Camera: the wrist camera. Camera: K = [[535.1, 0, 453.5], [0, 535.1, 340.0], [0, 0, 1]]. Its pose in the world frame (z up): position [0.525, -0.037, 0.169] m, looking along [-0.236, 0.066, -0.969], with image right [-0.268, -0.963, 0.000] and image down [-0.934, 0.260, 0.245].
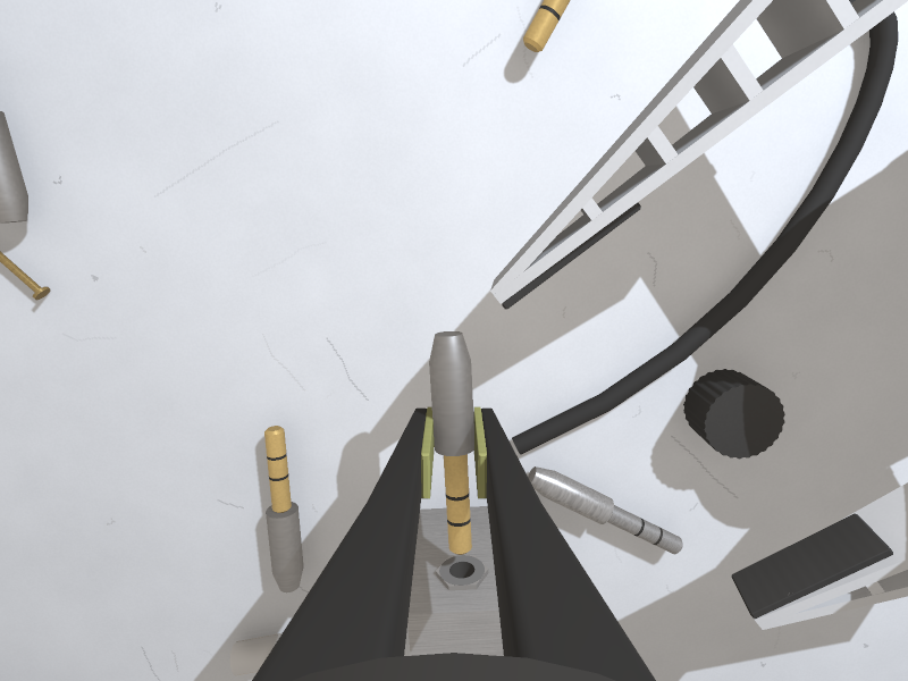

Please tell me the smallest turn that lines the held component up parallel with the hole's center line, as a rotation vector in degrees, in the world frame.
[0, -2, 0]
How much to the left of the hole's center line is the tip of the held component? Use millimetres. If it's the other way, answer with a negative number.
0.1
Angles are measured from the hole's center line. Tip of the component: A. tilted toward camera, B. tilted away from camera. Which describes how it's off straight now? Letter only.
A
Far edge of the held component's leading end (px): (460, 545)
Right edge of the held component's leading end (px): (468, 549)
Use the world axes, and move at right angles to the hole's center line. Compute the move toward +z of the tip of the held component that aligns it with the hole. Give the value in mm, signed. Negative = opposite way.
-0.4
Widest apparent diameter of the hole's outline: 25 px
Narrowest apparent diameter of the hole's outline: 17 px
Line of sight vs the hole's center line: 52.6°
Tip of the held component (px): (460, 550)
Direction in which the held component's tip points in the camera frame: [0.05, 0.98, 0.21]
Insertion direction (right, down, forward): [0.05, 0.97, 0.24]
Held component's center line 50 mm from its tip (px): (450, 374)
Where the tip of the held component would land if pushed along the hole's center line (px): (461, 570)
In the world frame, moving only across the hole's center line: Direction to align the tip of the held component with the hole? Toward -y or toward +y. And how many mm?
-y, 0.1 mm
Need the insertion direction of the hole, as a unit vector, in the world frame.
[-0.98, 0.22, 0.00]
